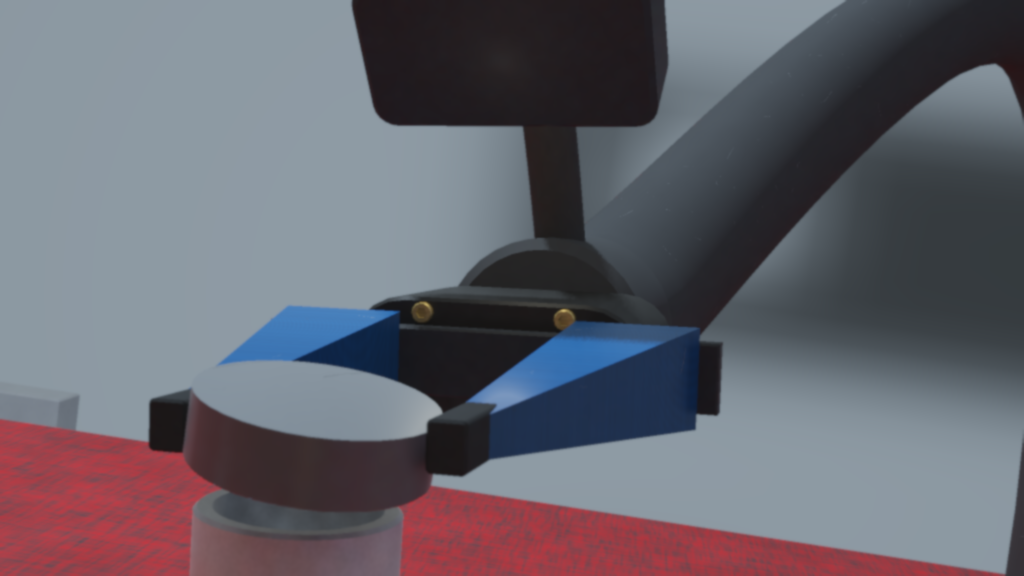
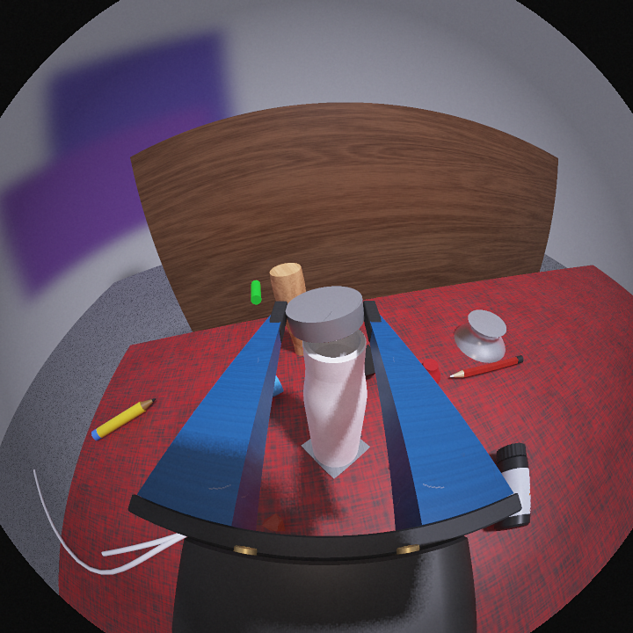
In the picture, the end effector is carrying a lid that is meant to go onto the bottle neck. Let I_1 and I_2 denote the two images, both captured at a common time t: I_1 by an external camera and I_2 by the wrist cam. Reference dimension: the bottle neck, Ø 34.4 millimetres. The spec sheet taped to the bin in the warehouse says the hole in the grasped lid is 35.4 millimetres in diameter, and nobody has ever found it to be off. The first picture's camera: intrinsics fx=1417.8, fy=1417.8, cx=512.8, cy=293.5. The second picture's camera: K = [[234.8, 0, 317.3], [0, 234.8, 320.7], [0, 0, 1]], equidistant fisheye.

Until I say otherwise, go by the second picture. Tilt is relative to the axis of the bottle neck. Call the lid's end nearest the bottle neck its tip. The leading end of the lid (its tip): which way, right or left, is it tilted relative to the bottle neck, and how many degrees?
Right, 7°

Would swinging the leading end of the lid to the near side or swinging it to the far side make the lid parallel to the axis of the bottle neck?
far side

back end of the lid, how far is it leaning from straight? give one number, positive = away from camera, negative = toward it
+4°

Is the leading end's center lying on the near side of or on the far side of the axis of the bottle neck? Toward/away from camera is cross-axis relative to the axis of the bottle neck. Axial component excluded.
far side

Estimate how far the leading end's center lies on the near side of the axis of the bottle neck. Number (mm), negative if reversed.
-5

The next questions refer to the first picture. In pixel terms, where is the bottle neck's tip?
(299, 506)

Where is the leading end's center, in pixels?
(309, 465)

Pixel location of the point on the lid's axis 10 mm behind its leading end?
(317, 405)

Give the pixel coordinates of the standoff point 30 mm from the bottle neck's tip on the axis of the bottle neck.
(309, 326)

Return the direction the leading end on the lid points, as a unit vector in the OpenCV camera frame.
[-0.17, 0.97, 0.20]

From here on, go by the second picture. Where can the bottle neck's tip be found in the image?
(334, 339)

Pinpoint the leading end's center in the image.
(326, 320)

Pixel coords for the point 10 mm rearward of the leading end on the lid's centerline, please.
(323, 304)

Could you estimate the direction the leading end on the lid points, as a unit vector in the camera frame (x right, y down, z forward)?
[0.18, 0.85, 0.49]

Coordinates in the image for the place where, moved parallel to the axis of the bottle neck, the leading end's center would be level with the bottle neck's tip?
(327, 333)

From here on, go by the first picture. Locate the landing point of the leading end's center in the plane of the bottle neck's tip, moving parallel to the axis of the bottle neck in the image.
(306, 517)

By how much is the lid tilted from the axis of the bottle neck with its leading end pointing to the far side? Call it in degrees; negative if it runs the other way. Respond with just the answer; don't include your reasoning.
6

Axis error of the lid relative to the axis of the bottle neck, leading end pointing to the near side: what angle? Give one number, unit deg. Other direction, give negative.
-6
